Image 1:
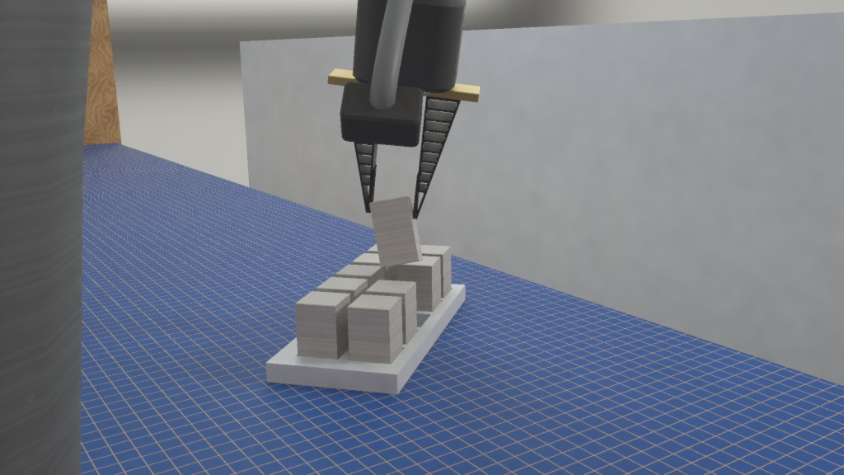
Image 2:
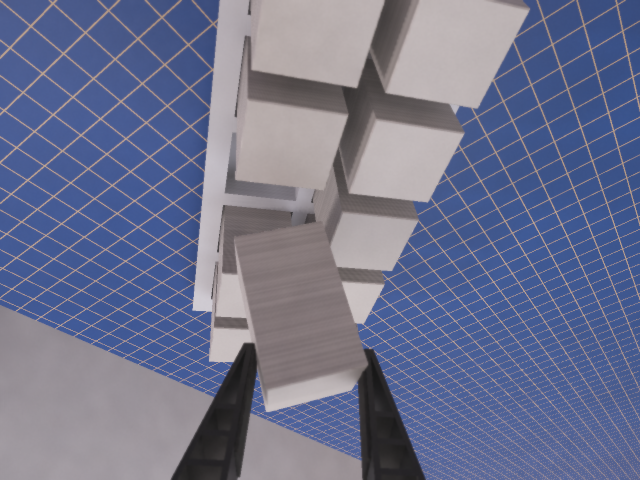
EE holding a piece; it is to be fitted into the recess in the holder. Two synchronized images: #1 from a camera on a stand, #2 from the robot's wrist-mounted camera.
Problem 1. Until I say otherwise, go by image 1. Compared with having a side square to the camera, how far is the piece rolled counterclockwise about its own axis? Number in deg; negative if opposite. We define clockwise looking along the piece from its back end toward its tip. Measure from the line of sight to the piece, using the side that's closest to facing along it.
-8
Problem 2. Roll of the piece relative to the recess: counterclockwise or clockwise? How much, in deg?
10° counterclockwise
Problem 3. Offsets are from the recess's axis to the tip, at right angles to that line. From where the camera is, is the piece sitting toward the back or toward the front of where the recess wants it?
back
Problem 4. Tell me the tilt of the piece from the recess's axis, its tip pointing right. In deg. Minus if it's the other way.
9
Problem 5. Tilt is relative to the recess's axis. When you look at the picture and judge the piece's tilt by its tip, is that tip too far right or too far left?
The tip is too far right.
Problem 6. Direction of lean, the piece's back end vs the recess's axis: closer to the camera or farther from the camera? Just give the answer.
Farther
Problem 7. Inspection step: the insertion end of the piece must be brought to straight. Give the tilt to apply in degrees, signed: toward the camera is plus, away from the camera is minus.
-14°
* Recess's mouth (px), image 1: (406, 319)
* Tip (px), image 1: (402, 264)
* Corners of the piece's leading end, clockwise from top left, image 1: (380, 268), (386, 266), (423, 260), (418, 261)
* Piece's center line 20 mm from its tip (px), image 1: (397, 237)
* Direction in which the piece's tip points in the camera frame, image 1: [0.18, 0.98, -0.02]
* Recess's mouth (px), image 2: (266, 169)
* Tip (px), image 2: (277, 250)
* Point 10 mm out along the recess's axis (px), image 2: (267, 185)
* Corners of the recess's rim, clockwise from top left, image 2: (232, 132), (311, 143), (295, 201), (224, 193)
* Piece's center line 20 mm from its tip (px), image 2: (291, 304)
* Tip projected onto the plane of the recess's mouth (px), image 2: (272, 170)
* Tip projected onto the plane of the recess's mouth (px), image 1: (403, 318)
